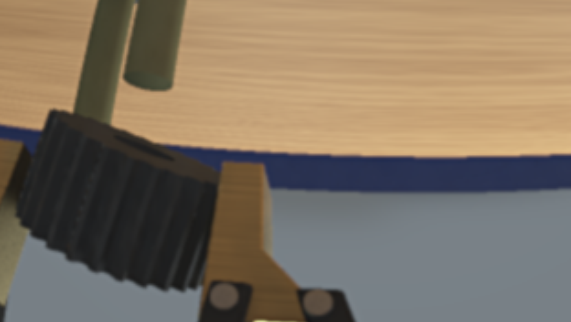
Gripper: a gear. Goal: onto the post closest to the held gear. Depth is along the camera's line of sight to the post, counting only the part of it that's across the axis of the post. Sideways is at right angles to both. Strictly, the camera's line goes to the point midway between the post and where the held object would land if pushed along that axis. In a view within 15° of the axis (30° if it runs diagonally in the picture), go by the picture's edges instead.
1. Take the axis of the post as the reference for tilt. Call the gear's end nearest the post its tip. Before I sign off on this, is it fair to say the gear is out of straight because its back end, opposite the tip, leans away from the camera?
Yes
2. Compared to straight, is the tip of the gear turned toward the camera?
Yes
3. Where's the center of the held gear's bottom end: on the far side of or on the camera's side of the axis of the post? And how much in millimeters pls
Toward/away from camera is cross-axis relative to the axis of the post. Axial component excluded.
0 mm
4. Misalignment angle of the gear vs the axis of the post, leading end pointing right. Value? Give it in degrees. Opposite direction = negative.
11.5
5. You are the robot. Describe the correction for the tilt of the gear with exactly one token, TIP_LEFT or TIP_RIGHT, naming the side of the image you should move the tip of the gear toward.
TIP_LEFT
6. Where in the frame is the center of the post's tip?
(147, 81)
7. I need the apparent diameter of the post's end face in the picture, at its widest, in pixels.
51
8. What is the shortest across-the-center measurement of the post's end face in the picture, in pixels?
18
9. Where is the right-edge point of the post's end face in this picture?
(172, 86)
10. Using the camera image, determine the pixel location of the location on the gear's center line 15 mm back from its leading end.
(120, 214)
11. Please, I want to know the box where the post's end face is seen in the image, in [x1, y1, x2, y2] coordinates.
[122, 71, 172, 91]
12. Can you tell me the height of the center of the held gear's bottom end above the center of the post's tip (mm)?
14
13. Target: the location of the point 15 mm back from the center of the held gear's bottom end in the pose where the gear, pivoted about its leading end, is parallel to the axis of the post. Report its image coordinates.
(134, 219)
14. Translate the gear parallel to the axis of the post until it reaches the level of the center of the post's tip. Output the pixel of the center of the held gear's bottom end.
(153, 83)
